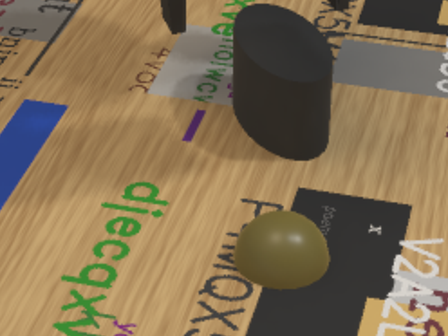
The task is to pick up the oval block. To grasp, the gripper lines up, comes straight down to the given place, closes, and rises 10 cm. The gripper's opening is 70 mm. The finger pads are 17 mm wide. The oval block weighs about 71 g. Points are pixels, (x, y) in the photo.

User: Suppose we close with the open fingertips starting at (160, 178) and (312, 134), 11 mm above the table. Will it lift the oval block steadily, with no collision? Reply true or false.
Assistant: false
